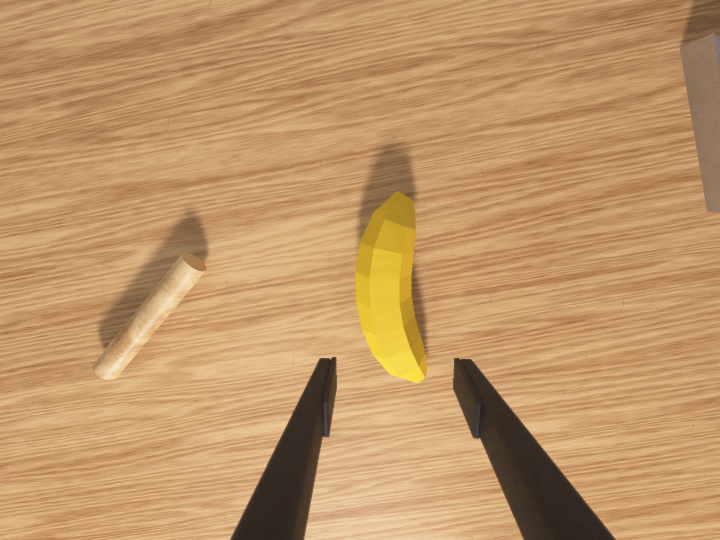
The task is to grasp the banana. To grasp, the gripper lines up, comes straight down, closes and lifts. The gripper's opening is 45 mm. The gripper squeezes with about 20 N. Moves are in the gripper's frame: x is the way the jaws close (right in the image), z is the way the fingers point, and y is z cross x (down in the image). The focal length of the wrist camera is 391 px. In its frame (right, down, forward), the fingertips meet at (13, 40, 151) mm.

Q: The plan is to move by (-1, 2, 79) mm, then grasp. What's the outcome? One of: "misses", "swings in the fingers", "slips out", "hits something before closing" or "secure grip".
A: misses

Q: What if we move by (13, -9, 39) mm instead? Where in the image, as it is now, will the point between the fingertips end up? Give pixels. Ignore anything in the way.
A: (417, 317)

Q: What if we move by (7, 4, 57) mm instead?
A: (401, 329)

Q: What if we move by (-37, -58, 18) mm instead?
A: (302, 219)

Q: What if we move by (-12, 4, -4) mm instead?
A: (363, 387)

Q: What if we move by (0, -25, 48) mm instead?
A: (389, 280)

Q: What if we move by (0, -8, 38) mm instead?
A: (389, 318)

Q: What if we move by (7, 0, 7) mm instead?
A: (412, 364)
